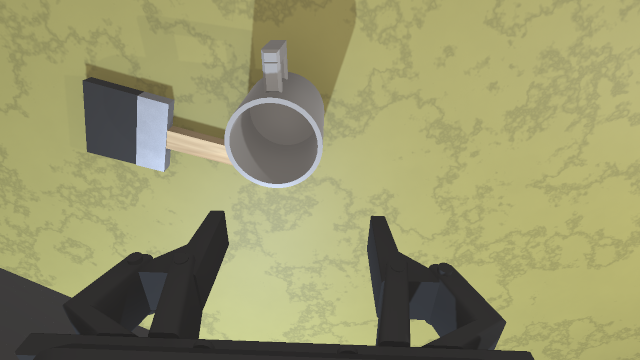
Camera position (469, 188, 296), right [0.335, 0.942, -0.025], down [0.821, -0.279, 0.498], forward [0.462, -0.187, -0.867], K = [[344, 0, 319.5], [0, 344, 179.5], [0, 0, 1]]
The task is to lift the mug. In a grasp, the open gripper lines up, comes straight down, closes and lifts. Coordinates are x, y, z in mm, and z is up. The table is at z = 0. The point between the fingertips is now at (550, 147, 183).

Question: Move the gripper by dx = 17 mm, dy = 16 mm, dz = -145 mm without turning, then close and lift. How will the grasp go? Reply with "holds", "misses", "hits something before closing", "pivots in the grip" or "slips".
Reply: holds

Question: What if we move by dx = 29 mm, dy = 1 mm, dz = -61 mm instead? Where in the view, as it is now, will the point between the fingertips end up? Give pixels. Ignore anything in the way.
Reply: (325, 204)

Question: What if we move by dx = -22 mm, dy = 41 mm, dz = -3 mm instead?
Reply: (379, 153)

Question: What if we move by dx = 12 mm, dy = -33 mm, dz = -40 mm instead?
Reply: (255, 216)
